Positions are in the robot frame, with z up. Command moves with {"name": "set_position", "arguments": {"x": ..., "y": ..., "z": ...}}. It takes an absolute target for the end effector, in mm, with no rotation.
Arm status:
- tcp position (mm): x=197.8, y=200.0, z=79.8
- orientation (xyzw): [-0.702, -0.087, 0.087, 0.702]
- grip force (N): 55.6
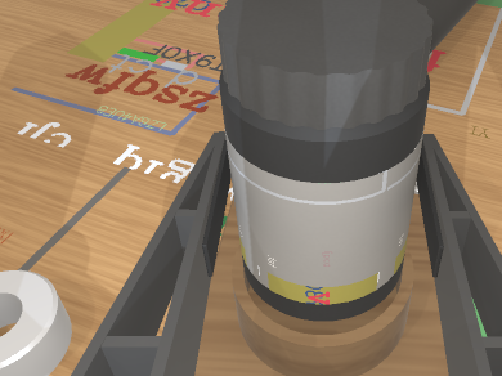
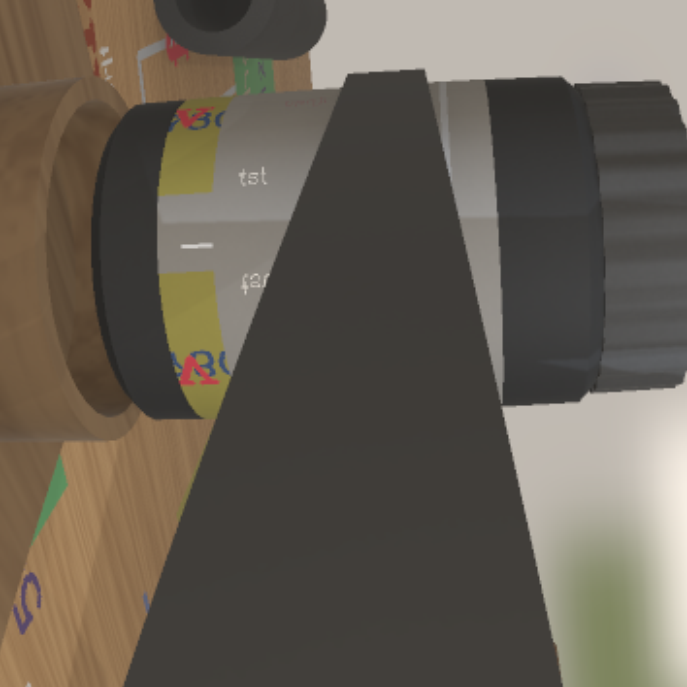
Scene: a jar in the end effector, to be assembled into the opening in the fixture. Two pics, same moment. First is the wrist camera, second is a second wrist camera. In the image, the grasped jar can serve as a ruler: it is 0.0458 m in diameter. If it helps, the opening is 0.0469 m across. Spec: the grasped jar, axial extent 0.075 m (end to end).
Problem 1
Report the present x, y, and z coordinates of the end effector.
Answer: x=197.8, y=200.0, z=79.8
